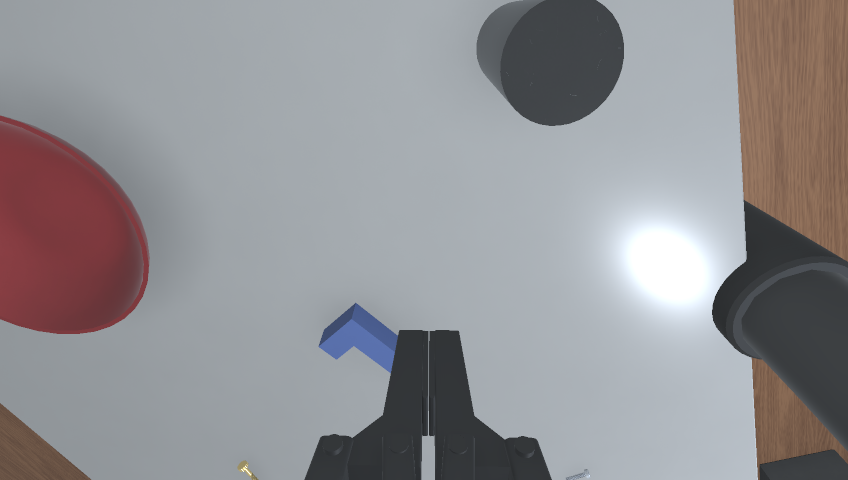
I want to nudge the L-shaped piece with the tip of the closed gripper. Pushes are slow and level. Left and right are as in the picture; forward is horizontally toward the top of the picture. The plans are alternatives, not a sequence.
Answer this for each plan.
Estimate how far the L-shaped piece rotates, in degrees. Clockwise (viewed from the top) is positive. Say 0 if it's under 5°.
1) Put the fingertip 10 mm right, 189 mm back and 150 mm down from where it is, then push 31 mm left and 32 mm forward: 0
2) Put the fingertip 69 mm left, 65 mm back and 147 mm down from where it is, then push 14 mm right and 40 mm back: 0
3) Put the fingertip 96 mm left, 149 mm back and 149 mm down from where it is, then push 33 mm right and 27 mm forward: 21
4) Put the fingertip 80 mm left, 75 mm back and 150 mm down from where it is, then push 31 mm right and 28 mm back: 16
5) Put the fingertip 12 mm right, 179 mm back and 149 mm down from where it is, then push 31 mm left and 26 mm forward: 0
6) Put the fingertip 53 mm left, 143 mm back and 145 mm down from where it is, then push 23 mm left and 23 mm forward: 29
